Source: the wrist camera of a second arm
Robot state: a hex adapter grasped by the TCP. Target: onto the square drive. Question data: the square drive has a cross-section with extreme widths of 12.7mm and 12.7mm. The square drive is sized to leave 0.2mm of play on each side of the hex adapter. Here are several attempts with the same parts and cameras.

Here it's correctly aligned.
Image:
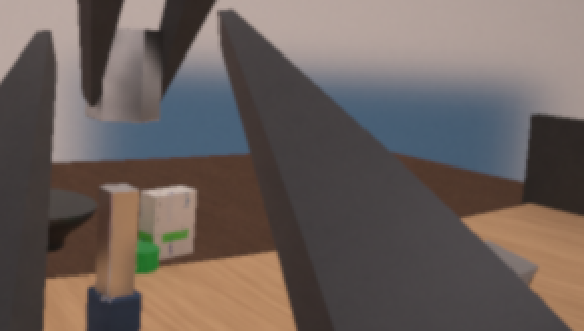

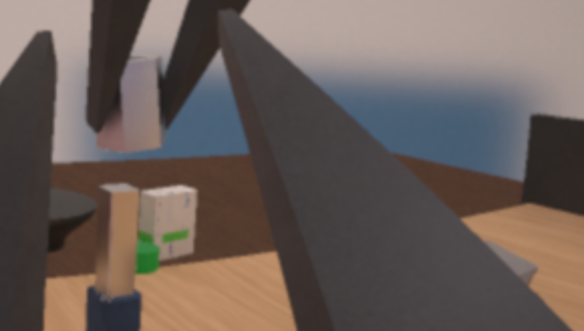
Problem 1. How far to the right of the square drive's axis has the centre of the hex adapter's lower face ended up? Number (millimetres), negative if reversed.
5
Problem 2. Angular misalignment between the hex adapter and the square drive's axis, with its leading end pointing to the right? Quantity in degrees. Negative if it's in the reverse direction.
6
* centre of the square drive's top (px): [119, 187]
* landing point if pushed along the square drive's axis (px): [130, 184]

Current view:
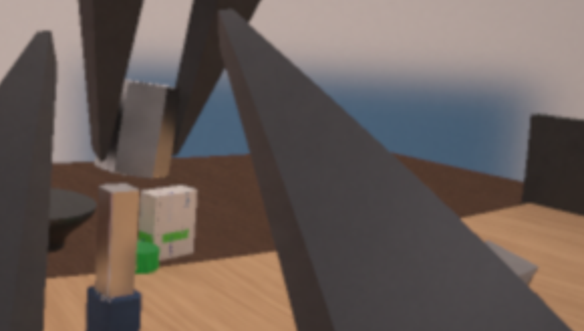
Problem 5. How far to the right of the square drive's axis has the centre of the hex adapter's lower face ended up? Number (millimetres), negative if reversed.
5
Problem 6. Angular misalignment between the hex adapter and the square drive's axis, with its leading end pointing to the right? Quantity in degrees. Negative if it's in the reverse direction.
-6
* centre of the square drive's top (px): [119, 187]
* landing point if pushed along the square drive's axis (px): [130, 189]

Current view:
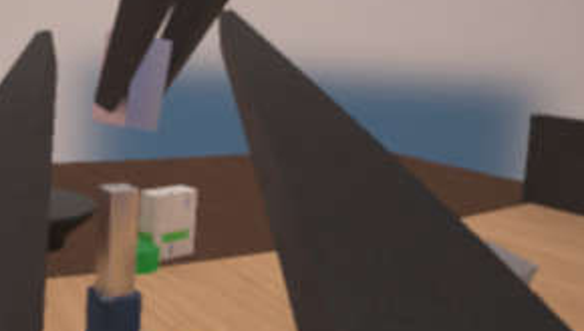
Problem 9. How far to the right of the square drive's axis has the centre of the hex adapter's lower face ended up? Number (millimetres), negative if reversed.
1
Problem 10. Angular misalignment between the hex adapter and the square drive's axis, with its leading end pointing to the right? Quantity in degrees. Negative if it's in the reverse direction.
-8
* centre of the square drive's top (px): [119, 187]
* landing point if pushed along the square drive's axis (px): [121, 187]
